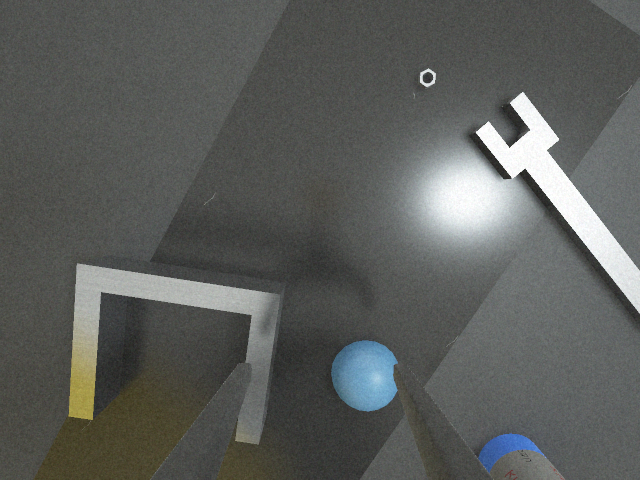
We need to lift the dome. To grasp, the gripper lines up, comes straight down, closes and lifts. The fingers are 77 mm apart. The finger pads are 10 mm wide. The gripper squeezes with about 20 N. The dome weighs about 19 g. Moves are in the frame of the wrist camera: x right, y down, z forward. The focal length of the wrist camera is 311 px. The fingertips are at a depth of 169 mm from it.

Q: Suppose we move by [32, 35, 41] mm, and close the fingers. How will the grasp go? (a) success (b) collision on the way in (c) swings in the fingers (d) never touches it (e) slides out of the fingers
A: e
